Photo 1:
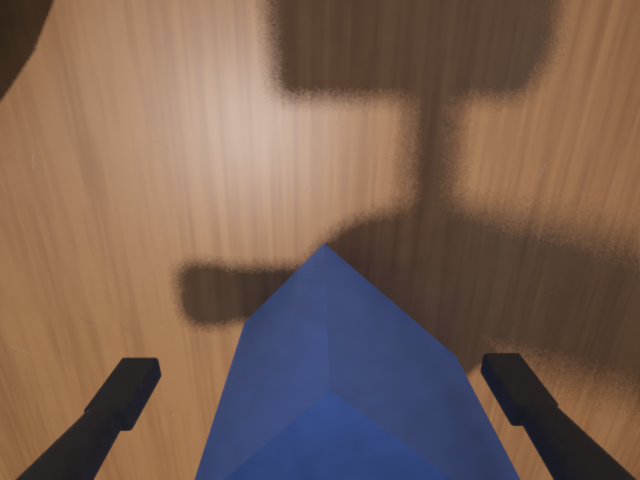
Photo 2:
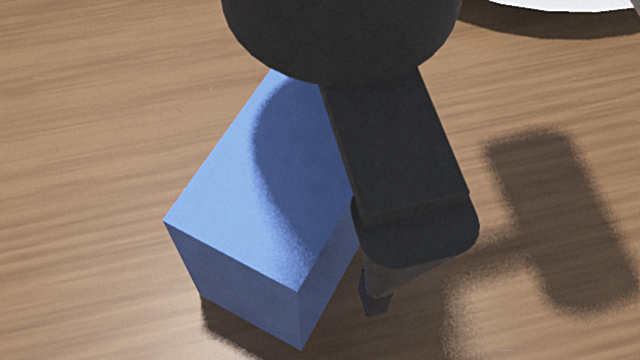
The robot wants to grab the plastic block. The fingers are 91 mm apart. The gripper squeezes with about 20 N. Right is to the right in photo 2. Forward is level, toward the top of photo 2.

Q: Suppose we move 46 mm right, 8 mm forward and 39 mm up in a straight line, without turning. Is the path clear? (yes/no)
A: yes
